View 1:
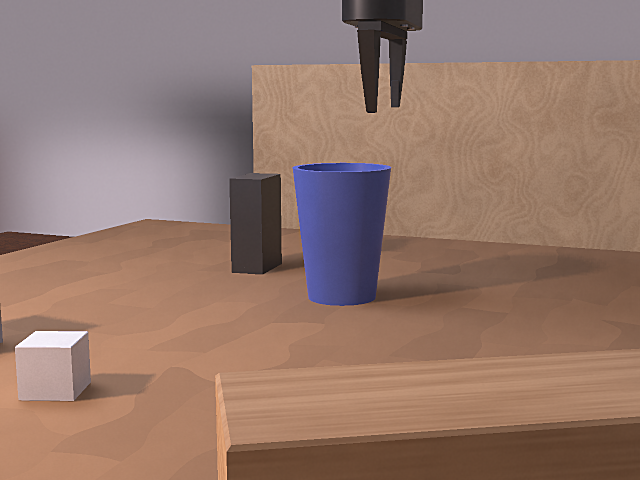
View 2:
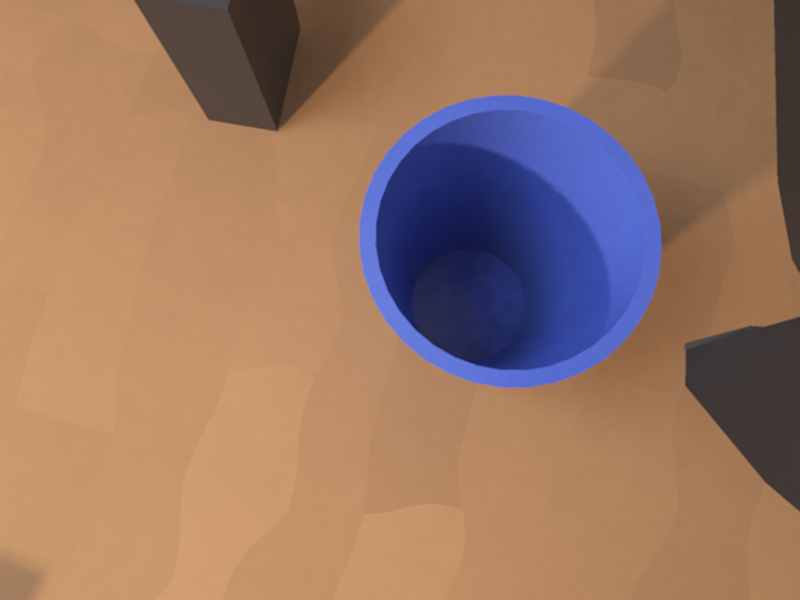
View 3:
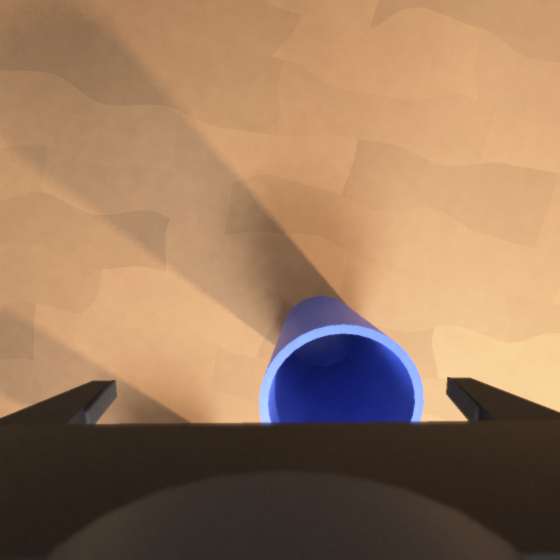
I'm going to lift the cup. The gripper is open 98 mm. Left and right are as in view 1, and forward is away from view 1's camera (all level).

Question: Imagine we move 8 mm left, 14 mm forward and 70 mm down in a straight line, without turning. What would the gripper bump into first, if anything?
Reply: The cup
